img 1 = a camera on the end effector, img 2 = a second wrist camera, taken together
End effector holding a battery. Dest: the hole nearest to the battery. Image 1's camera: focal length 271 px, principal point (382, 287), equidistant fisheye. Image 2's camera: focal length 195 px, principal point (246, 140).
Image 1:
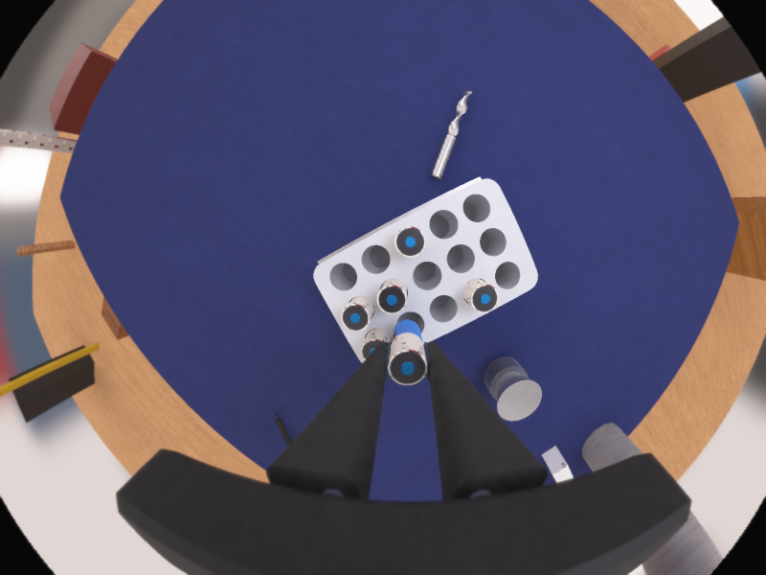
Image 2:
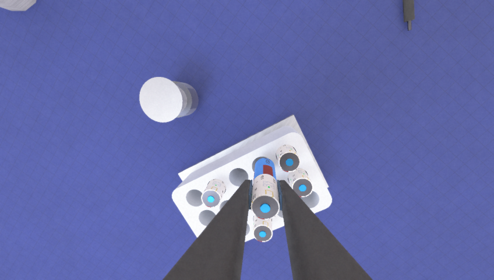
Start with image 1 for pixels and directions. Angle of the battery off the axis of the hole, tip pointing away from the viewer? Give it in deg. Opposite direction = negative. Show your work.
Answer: If it were straight, the battery would be seen about 20° from end-on
It's seen about 16° from end-on
Its tail end leans 20 - 16 = 4° toward the viewer, so its tip points away from the viewer
Answer: +4

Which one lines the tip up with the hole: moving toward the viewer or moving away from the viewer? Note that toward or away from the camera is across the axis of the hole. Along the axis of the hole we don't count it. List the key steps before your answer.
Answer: Image 1: tip at (406, 332), hole at (410, 325)
Image 2: tip at (264, 167), hole at (261, 166)
Let g be the gap along the axis, d the offset away from image 1's camera, and s the offset to the right in image 1
s ≈ -3.0 mm
In image 1 it looks 5.6 mm out along the axis: 0.31 g + 0.95 d + 0.02 s = 5.6
In image 2 it looks 0.8 mm out along the axis: 0.34 g - 0.94 d + 0.02 s = 0.8
Solving: g = 10.0 mm, d = 2.7 mm
Answer: Toward
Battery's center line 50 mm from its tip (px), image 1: (407, 355)
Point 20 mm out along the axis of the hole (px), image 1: (410, 333)
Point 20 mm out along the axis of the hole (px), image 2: (261, 173)
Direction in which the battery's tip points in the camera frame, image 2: [0.08, -0.28, 0.96]
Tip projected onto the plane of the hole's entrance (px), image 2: (264, 163)
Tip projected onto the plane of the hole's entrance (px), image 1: (406, 328)
